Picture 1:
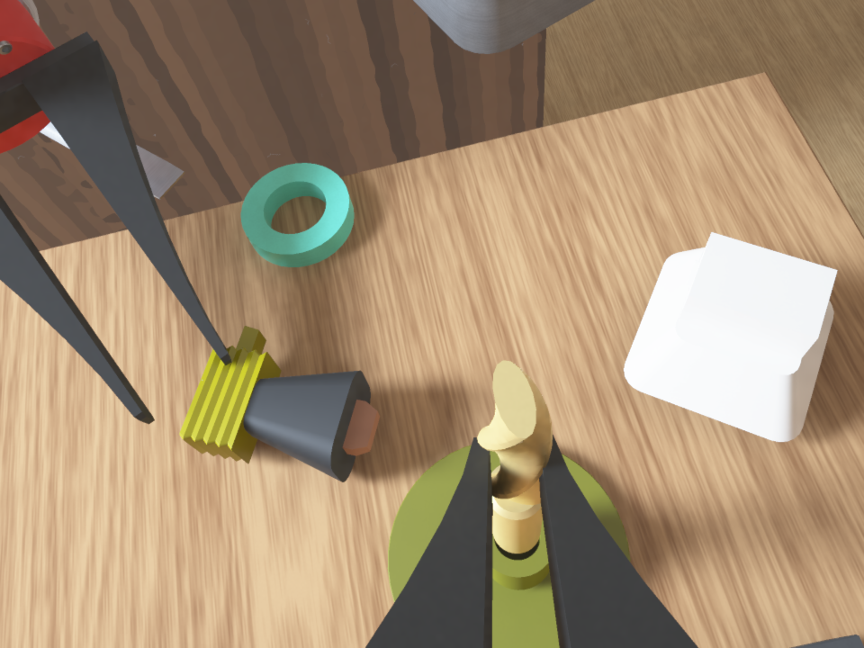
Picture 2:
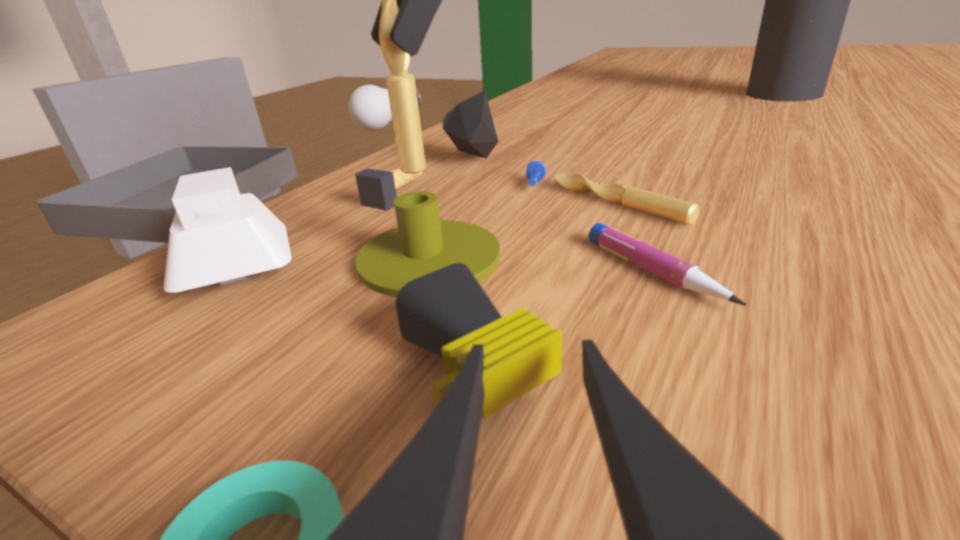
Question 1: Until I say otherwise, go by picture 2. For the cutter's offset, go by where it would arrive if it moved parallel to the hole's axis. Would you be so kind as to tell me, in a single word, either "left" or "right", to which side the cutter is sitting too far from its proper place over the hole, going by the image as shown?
right
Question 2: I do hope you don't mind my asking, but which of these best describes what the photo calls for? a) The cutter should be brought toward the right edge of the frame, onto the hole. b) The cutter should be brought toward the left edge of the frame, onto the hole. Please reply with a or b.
b
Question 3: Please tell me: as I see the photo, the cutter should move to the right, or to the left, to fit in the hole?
To the left
